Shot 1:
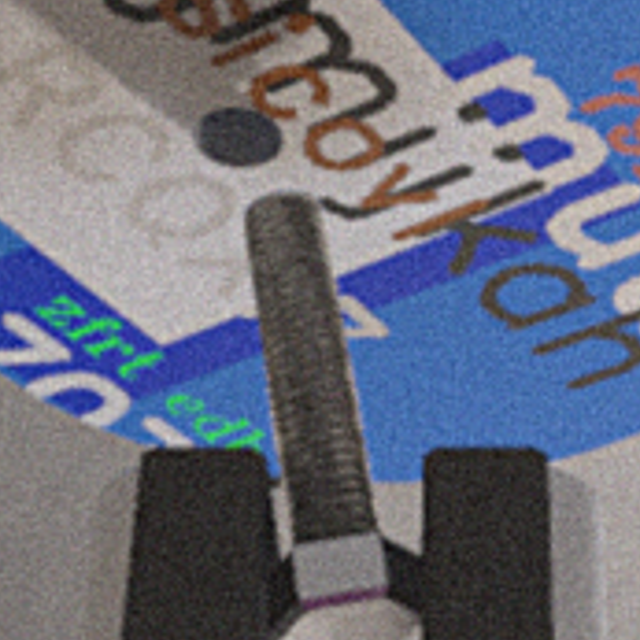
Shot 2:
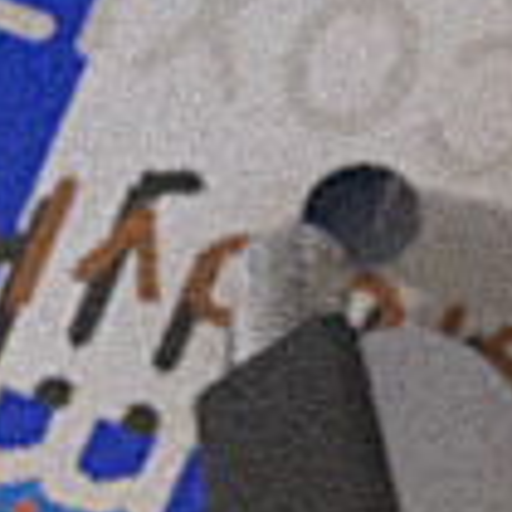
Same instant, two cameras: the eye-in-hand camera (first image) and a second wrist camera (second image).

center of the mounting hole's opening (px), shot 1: (238, 138)
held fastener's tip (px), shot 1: (282, 213)
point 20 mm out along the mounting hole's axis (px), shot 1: (218, 368)
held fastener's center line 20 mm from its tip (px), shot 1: (322, 457)
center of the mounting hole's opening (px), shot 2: (361, 216)
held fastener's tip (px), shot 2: (294, 268)
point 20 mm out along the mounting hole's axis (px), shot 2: (423, 457)
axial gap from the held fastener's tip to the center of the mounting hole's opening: 4.8 mm
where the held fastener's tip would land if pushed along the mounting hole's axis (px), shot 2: (283, 216)
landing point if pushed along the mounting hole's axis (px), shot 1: (286, 161)
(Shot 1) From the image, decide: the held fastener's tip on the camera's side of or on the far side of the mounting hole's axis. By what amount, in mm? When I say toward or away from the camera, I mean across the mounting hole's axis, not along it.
2.1 mm to the far side
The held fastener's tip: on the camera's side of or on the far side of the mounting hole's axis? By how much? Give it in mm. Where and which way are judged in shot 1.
2.1 mm to the far side
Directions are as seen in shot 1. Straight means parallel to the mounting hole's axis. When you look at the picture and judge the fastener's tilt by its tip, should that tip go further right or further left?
The tip should go further right.
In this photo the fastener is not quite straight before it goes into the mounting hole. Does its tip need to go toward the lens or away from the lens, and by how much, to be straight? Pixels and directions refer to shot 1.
Away from the lens, 3°
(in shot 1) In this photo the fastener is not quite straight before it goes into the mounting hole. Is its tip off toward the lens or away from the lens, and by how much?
Toward the lens, 3°
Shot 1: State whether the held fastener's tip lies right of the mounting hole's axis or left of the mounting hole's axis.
right
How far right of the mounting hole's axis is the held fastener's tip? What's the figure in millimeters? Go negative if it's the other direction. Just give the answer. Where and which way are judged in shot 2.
-4.0
